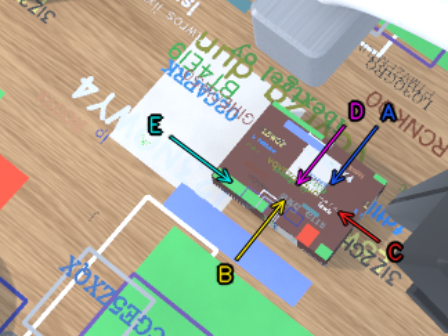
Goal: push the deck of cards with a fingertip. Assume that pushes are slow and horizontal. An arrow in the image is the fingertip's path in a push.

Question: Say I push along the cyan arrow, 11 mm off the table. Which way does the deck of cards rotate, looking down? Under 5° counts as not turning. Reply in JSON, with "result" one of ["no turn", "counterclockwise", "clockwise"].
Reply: {"result": "counterclockwise"}
